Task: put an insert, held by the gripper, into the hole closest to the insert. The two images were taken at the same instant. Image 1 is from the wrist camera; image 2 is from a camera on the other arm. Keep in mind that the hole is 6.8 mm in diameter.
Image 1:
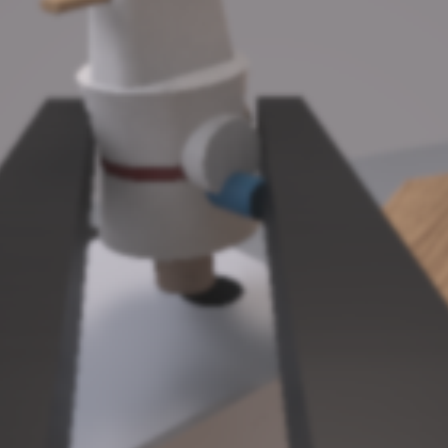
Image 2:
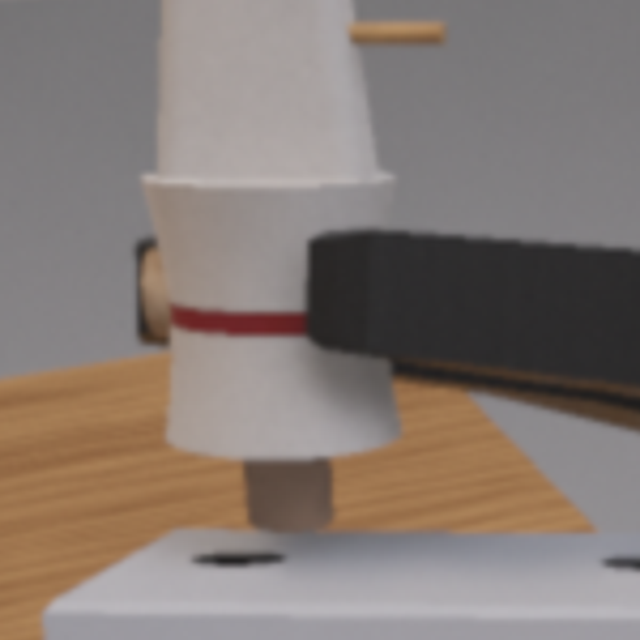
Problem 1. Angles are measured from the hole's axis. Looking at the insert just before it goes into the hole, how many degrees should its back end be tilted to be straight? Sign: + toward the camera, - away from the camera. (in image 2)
-6.9°
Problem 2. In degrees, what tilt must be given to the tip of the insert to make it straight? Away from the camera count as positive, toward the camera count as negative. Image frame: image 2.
-6.9°
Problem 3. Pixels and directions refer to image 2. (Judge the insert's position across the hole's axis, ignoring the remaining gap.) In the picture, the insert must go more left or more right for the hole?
More left
